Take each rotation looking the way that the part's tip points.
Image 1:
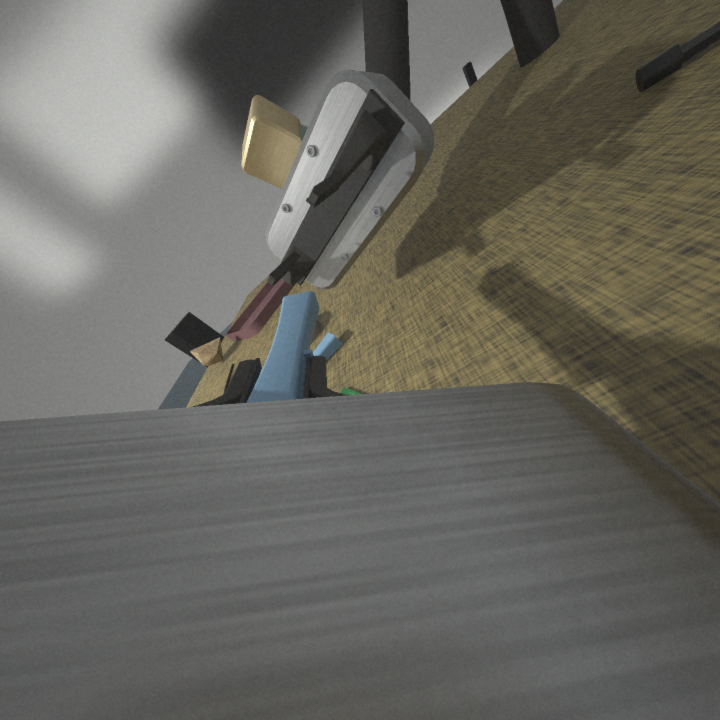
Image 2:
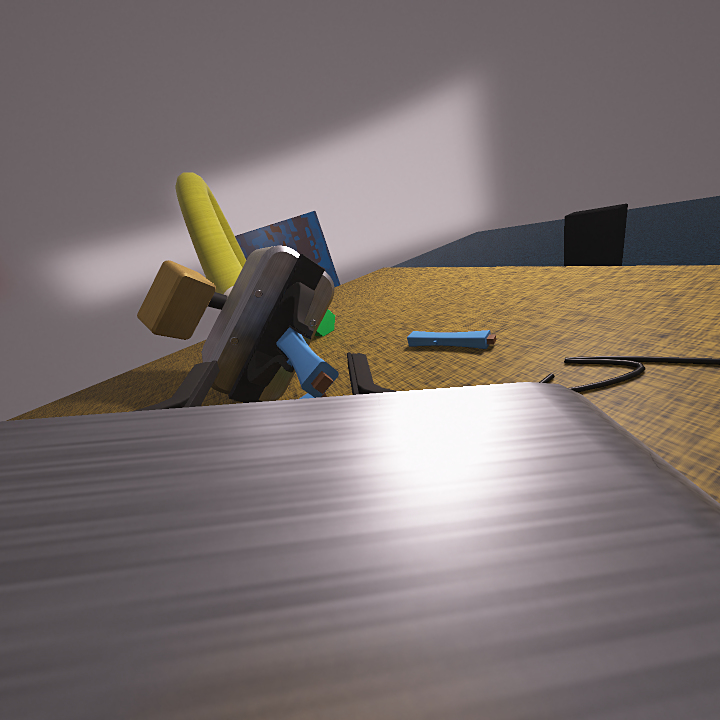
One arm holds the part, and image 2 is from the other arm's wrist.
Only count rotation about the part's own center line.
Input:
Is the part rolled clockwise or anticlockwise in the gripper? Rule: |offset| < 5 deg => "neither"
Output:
anticlockwise

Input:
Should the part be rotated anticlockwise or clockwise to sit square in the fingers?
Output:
clockwise
